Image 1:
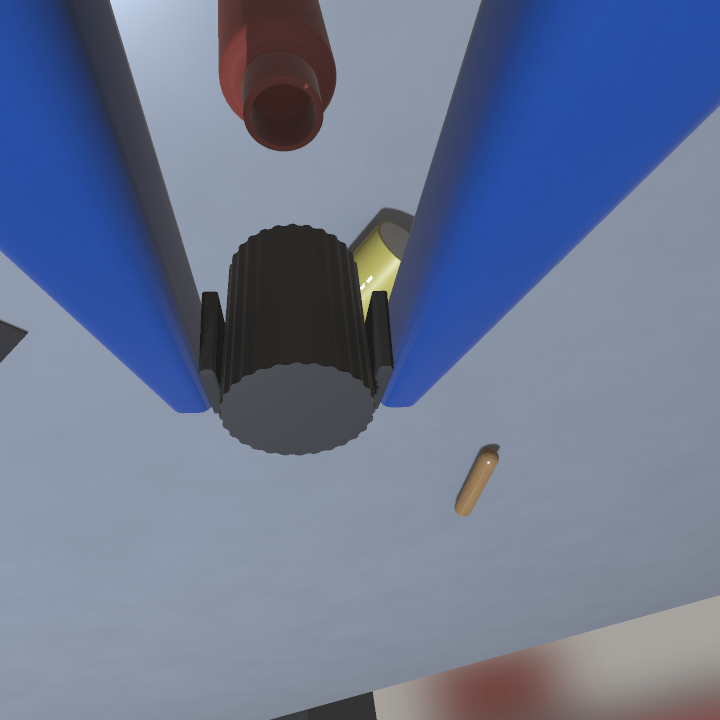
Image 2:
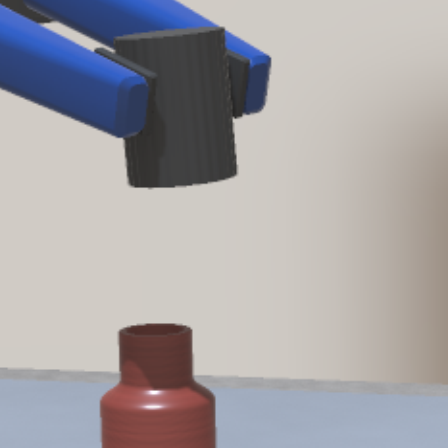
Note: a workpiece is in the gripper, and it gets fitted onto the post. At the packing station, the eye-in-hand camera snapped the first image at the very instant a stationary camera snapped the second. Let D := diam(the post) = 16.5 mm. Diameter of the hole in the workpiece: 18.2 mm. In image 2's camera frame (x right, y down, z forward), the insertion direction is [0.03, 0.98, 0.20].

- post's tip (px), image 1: (283, 116)
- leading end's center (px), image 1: (294, 276)
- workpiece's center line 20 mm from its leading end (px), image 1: (296, 357)
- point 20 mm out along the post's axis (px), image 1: (291, 172)
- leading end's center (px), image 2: (182, 179)
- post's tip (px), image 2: (155, 329)
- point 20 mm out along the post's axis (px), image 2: (152, 241)
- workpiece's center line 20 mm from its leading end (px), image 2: (174, 86)
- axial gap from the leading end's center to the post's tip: 34.7 mm
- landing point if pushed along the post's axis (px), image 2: (187, 337)
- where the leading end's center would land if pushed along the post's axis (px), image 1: (281, 168)

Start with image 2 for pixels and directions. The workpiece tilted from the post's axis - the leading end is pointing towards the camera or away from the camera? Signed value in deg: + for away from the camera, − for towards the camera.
1.1

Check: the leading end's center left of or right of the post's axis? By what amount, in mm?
7.2 mm right

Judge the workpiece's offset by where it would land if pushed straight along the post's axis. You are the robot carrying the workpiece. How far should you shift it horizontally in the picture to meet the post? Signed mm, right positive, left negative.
-7.2 mm

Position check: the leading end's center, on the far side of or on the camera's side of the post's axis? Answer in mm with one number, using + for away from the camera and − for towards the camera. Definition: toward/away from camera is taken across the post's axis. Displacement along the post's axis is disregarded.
-10.0

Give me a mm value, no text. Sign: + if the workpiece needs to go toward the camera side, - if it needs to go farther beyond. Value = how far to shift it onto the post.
-10.0
